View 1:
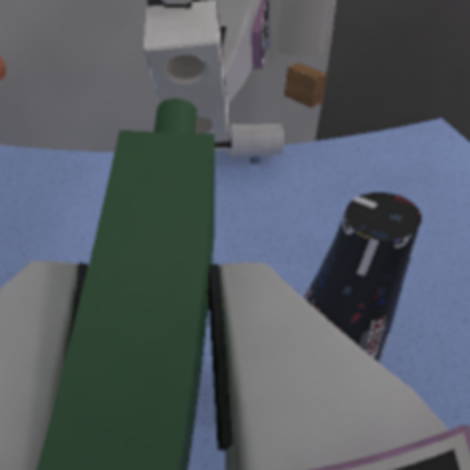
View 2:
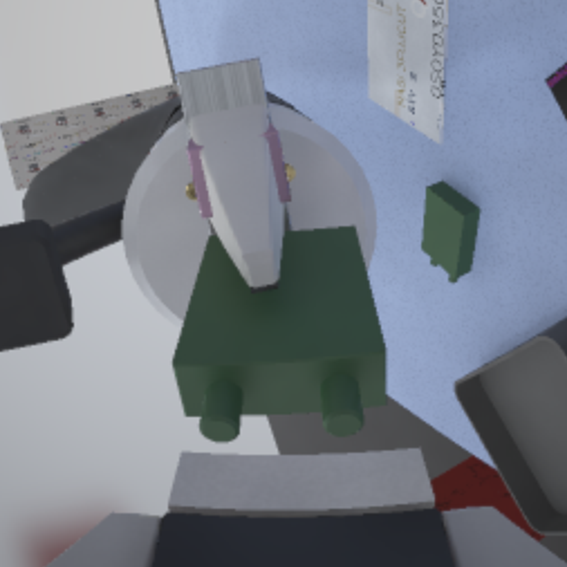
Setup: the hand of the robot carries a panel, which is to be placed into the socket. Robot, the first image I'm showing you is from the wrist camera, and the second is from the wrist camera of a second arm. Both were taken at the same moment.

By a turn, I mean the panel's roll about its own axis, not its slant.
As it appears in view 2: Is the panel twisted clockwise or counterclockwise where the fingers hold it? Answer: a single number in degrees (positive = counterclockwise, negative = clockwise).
-6
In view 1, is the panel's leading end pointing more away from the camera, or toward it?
away
